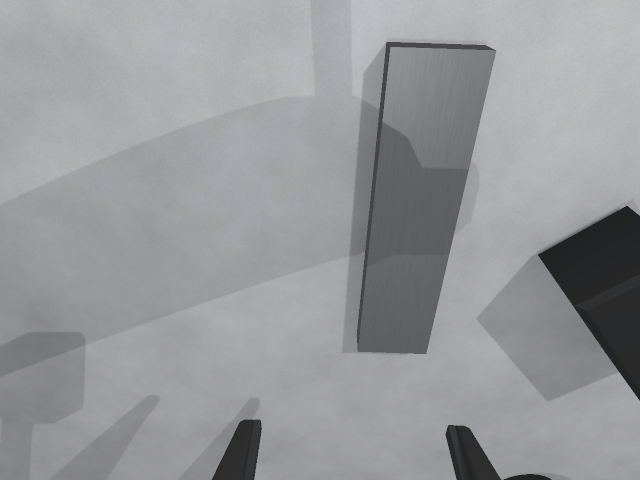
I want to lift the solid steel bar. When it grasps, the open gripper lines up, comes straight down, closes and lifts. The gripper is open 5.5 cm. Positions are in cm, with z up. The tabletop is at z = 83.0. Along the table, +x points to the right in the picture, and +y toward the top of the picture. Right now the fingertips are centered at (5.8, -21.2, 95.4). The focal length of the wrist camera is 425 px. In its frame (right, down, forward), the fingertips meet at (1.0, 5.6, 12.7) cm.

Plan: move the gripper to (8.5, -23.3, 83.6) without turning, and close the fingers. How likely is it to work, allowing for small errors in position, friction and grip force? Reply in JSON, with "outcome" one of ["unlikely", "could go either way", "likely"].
{"outcome": "could go either way"}
